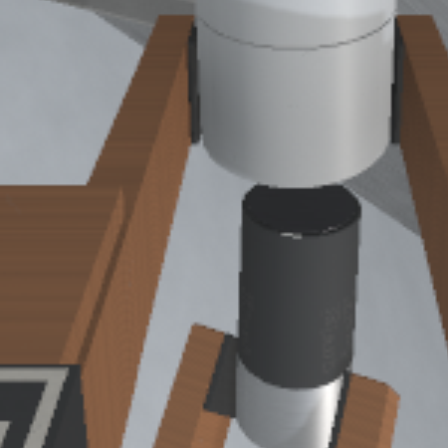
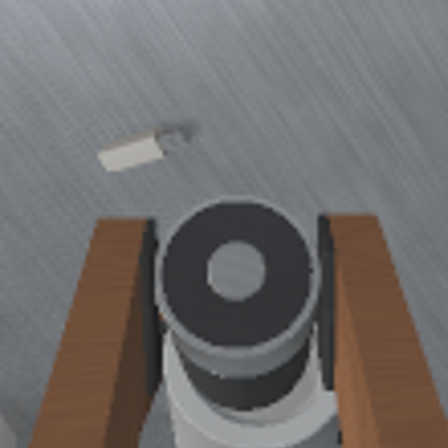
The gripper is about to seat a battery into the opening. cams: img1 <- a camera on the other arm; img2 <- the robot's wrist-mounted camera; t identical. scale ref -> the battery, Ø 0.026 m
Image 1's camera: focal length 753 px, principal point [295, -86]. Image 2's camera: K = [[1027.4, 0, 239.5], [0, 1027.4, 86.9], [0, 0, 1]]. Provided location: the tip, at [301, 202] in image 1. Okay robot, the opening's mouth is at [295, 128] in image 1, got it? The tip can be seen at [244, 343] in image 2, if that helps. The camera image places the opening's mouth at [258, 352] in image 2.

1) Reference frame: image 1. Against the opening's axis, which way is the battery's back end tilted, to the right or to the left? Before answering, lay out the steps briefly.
Tip at [301, 202]
50 mm back along its center line: [292, 409]
If it were straight, that would be at [301, 377]
The difference has a component of 8.2 px to the left
At about 4.3 px/mm, that's 8.2 / 4.3 = 1.9 mm
Its back end leans asin(1.9 / 50) = 2° that way, so its tip points to the right
Answer: Left

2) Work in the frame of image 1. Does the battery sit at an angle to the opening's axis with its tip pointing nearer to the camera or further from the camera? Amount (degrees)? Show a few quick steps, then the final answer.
Tip at [301, 202]
50 mm back along its center line: [292, 409]
If it were straight, that would be at [301, 377]
The difference has a component of 35.1 px nearer to the camera
At about 3.92 px/mm, that's 35.1 / 3.92 = 9.0 mm
Its back end leans asin(9.0 / 50) = 10° that way, so its tip points further from the camera
Answer: Further, 10 degrees

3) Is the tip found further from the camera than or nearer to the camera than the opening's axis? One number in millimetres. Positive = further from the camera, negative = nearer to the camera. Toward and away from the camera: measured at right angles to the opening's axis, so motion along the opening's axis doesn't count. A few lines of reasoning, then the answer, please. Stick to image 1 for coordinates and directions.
Image 1: tip at [301, 202], opening at [295, 128]
Image 2: tip at [244, 343], opening at [258, 352]
Let g be the gap along the axis, d the offset away from image 1's camera, and s the offset to the right in image 1
s ≈ 1.4 mm
In image 1 it looks 15.5 mm out along the axis: 0.83 g - 0.56 d = 15.5
In image 2 it looks 1.7 mm out along the axis: 0.38 g + 0.88 d + 0.27 s = 1.7
Solving: g = 15.2 mm, d = -5.1 mm
Answer: -5.1
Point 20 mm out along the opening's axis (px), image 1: [295, 204]
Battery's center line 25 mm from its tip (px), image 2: [241, 312]
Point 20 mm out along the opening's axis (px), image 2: [259, 313]
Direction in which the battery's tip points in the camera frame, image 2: [0.03, 0.44, 0.90]
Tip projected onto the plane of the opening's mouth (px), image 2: [244, 372]
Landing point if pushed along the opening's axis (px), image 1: [301, 142]

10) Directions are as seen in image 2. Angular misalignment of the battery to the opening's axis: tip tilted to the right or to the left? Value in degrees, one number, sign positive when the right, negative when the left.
+1
